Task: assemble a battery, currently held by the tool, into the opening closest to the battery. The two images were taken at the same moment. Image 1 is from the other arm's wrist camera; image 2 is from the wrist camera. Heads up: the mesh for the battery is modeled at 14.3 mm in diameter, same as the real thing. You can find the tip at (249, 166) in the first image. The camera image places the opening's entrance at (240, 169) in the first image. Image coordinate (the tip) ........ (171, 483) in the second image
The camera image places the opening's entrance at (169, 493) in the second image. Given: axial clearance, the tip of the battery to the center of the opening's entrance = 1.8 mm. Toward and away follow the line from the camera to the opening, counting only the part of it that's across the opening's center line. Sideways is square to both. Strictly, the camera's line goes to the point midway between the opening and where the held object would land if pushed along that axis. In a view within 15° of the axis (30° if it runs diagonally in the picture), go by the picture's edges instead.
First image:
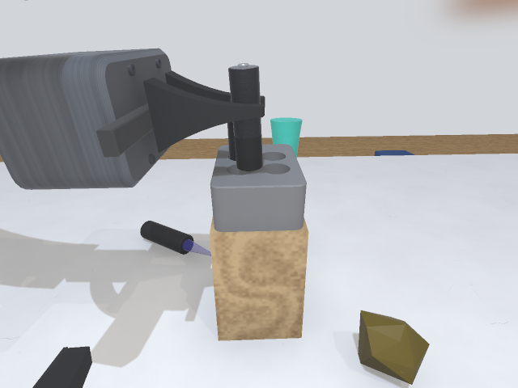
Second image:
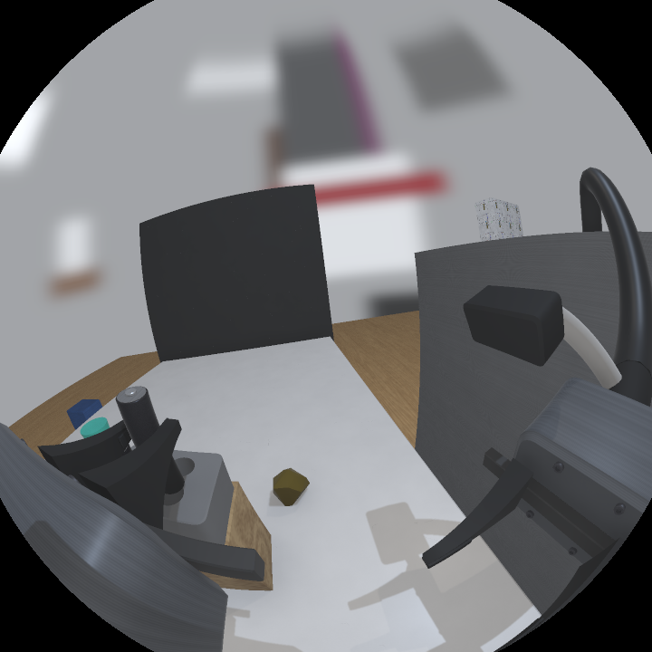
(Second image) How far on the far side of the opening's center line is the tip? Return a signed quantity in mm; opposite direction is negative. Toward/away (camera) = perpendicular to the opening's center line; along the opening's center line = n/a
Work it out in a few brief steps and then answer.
The second image: tip at (171, 483), opening at (169, 493)
The first image: tip at (249, 166), opening at (240, 169)
Let g be the gap along the axis, d the offset away from the second image's camera, and s the offset to the right in the second image
s ≈ 3.7 mm
In the second image it looks 3.7 mm out along the axis: 0.72 g + 0.69 d - 0.01 s = 3.7
In the first image it looks 5.1 mm across the axis (right is positive): 0.73 d + 0.68 s = 5.1
Solving: g = 1.8 mm, d = 3.5 mm
Final answer: 3.5
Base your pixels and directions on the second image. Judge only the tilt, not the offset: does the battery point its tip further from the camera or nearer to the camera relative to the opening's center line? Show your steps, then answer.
If it were straight, the battery would be seen about 48° from end-on
It's seen about 45° from end-on
Its tail end leans 48 - 45 = 3° nearer to the camera, so its tip points further from the camera
Final answer: further
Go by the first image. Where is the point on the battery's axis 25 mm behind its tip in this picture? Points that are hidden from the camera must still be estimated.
(246, 120)
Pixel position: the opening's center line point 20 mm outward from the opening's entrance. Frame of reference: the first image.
(239, 133)
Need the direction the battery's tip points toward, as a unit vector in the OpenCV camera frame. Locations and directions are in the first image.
[0.04, 0.86, 0.51]
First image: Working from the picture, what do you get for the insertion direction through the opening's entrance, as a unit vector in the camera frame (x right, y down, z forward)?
[0.01, 0.87, 0.49]
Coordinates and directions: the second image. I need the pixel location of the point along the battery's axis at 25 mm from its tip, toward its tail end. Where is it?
(151, 445)
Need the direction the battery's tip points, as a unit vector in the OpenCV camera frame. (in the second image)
[-0.01, 0.97, 0.23]
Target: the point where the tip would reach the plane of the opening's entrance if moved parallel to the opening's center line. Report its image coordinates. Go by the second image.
(172, 486)
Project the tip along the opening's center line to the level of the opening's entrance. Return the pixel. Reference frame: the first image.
(249, 169)
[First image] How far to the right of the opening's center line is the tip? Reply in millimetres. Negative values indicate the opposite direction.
5.1
